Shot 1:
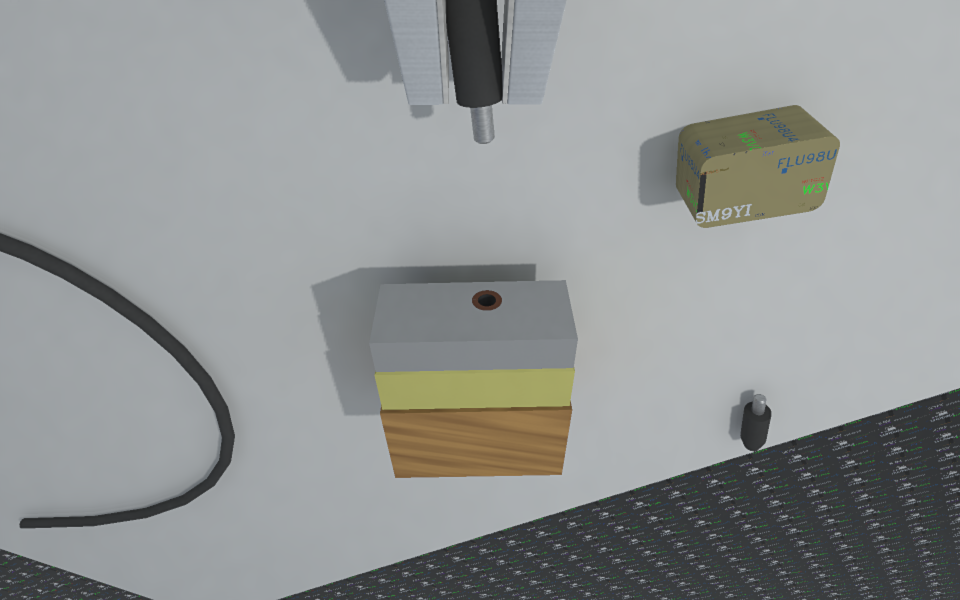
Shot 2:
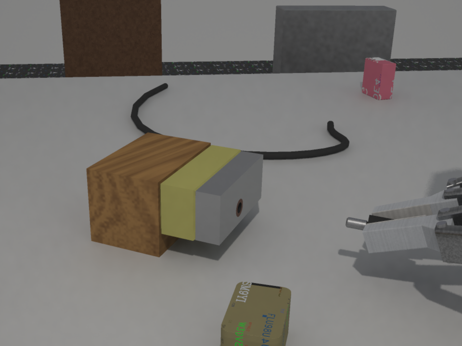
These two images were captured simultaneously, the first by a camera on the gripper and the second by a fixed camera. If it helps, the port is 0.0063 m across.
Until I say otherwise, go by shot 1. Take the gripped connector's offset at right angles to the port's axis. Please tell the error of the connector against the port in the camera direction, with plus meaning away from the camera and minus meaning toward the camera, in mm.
-4 mm

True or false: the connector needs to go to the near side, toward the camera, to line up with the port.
False

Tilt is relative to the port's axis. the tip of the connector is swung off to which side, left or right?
right

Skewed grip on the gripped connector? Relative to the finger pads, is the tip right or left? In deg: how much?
Right, 6°

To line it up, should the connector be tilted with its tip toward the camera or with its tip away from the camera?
Tilt it 2° with its tip away from the camera.

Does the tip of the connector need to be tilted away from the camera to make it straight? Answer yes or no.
yes
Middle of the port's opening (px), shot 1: x=486, y=300
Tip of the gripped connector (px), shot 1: x=484, y=141
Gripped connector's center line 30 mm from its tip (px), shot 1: x=471, y=14
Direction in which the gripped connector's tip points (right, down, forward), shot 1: [0.11, 0.77, 0.63]
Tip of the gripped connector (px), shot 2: x=346, y=221
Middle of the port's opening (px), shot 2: x=239, y=207
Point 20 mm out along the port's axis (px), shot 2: x=273, y=214
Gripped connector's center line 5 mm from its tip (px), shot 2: x=355, y=223
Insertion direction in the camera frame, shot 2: [-0.93, -0.17, 0.34]
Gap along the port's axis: 60 mm
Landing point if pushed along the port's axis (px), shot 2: x=239, y=200
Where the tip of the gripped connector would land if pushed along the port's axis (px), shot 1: x=486, y=308

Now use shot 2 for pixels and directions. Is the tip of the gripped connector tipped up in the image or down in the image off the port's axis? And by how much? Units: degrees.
0°
